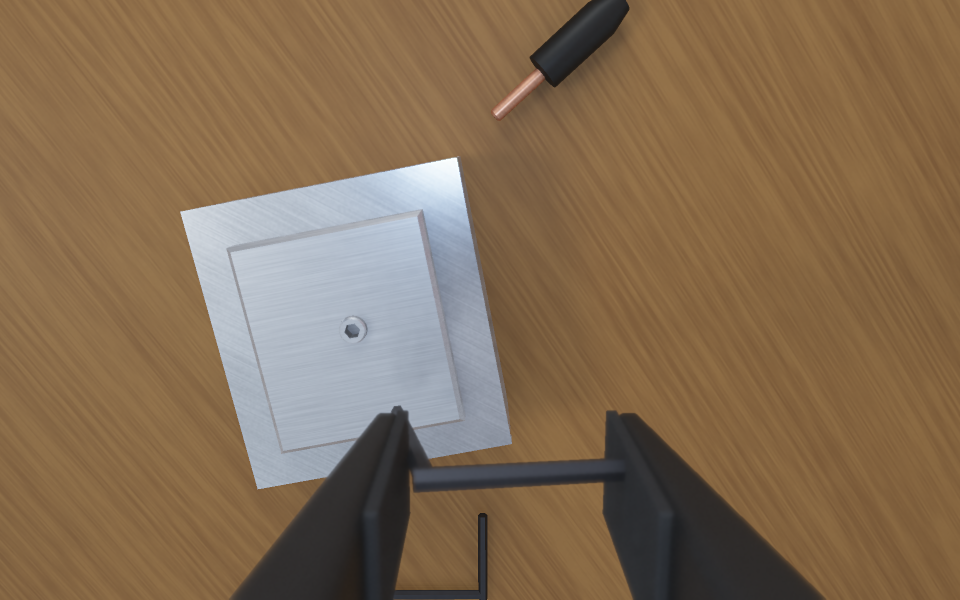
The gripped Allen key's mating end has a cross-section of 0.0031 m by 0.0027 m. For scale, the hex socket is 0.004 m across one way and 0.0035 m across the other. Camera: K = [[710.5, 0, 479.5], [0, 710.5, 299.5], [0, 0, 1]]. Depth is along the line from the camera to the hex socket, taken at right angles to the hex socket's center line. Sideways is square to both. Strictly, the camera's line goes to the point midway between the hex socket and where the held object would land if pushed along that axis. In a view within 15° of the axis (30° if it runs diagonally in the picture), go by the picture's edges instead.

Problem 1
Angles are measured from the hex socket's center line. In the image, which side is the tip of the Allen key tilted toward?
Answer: Left

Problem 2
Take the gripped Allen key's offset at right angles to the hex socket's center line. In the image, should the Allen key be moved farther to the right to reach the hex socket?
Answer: No

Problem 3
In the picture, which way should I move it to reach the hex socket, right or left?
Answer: left

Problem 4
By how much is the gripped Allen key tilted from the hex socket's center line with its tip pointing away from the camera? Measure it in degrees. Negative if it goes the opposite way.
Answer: 18

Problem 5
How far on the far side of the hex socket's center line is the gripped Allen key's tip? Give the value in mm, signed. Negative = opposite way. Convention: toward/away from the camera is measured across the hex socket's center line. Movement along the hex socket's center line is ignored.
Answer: 10

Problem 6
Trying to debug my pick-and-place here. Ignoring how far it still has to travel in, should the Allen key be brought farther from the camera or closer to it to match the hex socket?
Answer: Closer

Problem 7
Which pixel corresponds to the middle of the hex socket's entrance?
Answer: (352, 331)

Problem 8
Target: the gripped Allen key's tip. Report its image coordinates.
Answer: (397, 411)

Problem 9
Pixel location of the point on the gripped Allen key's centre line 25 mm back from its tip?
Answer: (402, 423)

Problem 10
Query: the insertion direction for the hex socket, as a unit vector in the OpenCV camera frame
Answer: [0.00, -0.21, 0.98]

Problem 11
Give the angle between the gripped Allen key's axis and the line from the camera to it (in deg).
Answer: 6

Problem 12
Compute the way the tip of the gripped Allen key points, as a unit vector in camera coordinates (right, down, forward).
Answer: [-0.16, 0.05, 0.99]

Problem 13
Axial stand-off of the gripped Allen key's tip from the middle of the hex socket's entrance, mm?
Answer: 11 mm

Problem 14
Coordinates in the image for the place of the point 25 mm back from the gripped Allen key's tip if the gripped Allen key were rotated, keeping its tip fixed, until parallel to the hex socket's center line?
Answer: (383, 456)

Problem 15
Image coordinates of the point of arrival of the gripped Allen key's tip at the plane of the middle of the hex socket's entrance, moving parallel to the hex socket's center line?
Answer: (402, 396)
